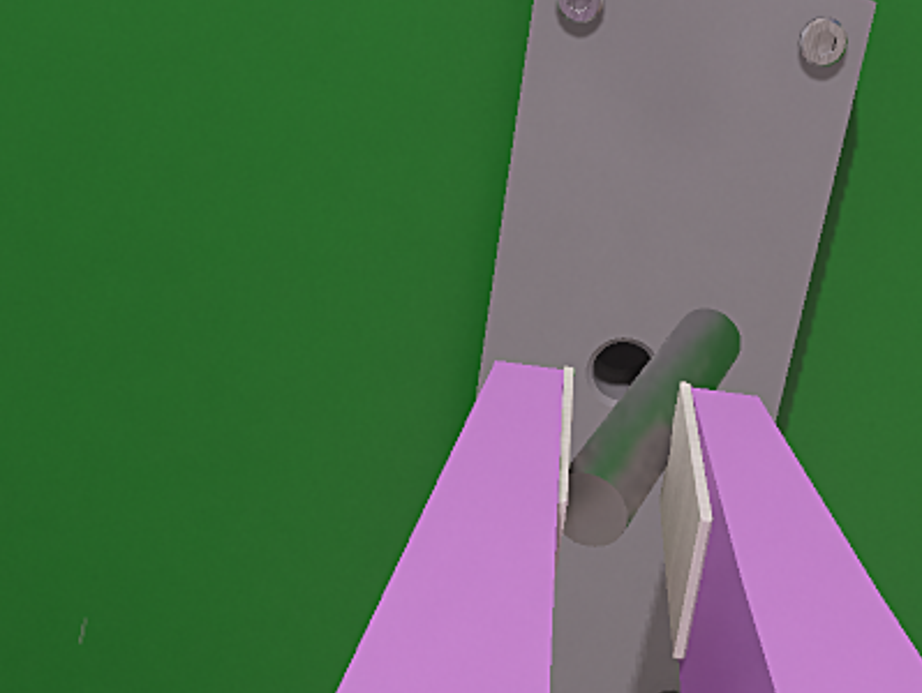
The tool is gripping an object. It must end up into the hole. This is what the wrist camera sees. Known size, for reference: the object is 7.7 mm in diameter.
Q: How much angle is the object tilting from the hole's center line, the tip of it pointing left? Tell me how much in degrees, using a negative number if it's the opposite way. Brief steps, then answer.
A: Tip at x=708, y=340
30 mm back along its center line: x=623, y=459
If it were straight, that would be at x=730, y=438
The difference has a component of 108.7 px left
At about 10.46 px/mm, that's 108.7 / 10.46 = 10.4 mm
Its rear end leans asin(10.4 / 30) = 20° that way, so its tip points right
Answer: -20
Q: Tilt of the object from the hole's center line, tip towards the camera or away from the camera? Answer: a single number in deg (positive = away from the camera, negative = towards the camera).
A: -3
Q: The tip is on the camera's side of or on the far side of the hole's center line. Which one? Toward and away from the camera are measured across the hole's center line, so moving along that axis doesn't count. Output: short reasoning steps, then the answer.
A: Tip at x=708, y=340, hole at x=623, y=373
Gap along the axis ≈ 29.3 mm
Pushed straight in, it lands at x=692, y=271
Its miss has a component of 91.9 px towards the camera
Scale that way ≈ 7.12 px/mm
Offset = 91.9 / 7.12 = 12.9 mm
Answer: camera's side
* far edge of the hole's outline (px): x=627, y=402
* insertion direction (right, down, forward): [0.01, -0.42, 0.91]
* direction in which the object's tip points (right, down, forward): [0.34, -0.48, 0.81]
